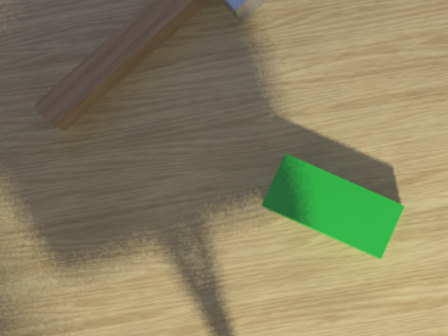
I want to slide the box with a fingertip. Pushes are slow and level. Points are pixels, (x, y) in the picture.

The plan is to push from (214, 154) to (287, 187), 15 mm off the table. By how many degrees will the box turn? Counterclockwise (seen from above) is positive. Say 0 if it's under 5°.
0
